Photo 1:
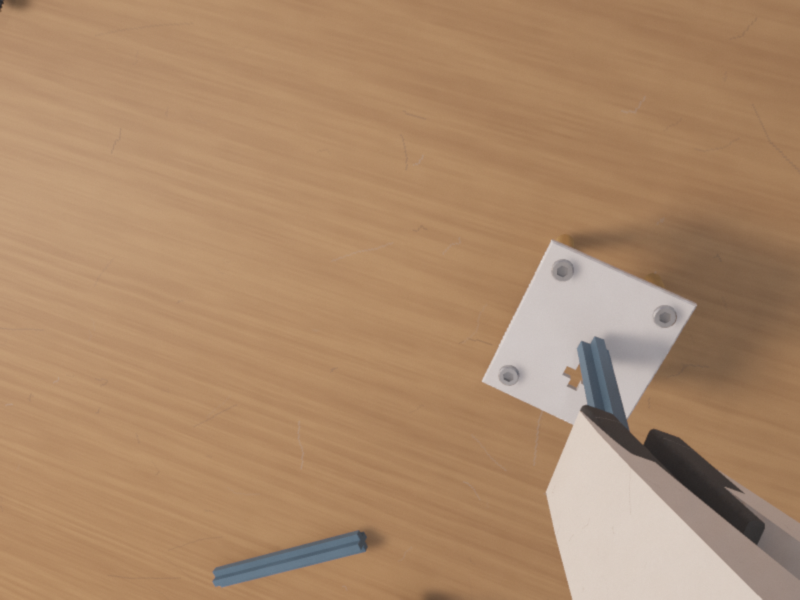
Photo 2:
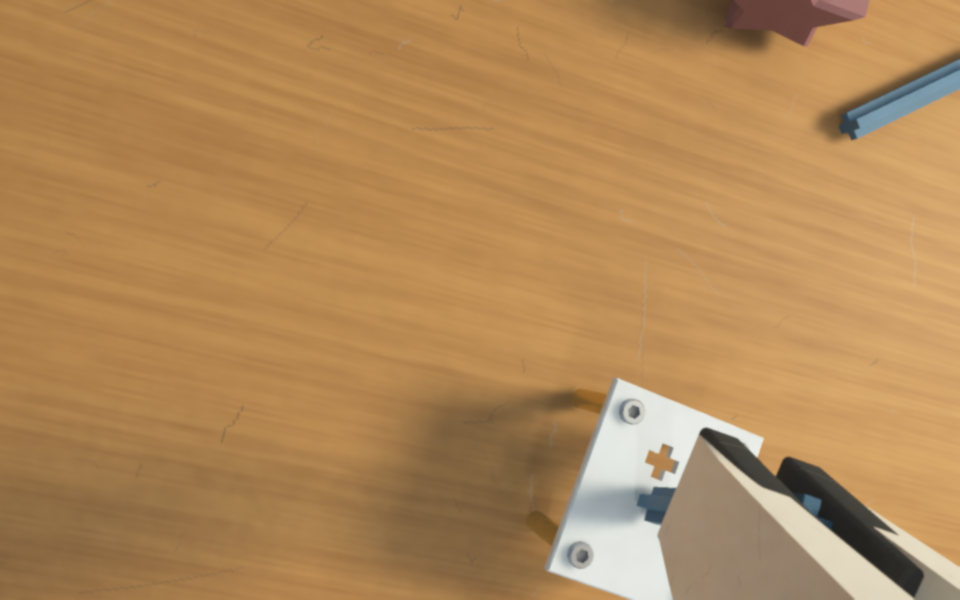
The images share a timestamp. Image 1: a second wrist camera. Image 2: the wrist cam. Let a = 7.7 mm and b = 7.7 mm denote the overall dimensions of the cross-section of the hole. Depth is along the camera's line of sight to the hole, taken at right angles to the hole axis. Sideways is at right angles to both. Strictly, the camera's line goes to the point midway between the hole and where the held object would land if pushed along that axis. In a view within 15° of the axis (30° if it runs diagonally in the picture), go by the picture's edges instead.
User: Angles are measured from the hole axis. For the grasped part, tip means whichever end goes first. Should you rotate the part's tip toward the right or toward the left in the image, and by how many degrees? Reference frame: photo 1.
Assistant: Toward the right, 6°
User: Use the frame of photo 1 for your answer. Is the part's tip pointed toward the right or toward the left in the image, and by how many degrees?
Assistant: Toward the left, 6°
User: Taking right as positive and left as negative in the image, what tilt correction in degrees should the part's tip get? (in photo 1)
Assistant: 6°
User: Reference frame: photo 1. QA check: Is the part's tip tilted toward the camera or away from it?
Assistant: The tip is tilted 11° toward the camera.
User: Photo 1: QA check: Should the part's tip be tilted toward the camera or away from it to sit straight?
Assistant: The tip should be tilted 11° away from the camera.
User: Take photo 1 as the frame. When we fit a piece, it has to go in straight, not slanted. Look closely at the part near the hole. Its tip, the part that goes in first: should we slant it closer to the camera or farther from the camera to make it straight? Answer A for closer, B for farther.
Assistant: B
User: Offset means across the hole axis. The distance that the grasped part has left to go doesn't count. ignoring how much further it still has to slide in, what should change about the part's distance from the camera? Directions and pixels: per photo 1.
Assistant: make it farther
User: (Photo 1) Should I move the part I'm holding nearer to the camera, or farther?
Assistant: I should move it farther.
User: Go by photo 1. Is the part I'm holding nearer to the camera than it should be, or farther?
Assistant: It's nearer than it should be.
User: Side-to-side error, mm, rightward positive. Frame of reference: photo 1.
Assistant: 4 mm
